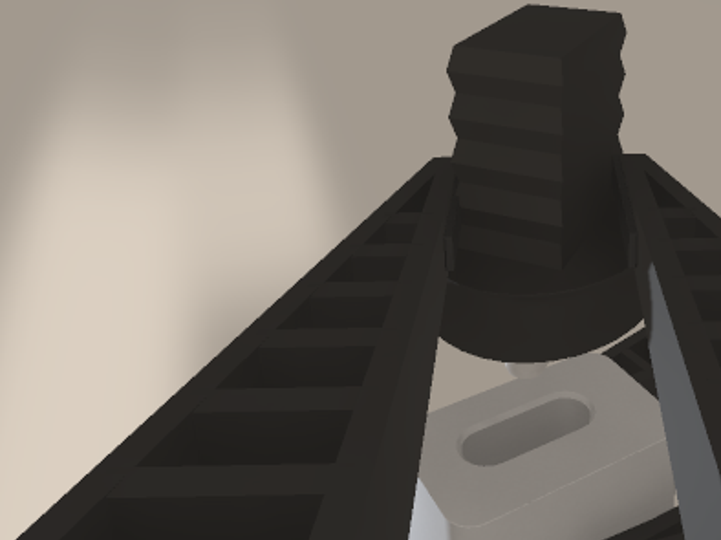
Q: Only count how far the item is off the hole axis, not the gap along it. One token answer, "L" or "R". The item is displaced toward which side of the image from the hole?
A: R
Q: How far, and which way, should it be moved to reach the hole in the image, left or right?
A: 3.6 mm left
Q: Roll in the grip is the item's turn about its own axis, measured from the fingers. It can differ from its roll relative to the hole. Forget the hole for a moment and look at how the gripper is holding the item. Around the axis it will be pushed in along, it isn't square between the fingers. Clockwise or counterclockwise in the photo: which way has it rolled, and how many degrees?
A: clockwise, 23.2 degrees
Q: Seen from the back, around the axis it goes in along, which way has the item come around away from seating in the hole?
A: Counterclockwise
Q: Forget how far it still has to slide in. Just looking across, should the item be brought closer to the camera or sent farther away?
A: farther away
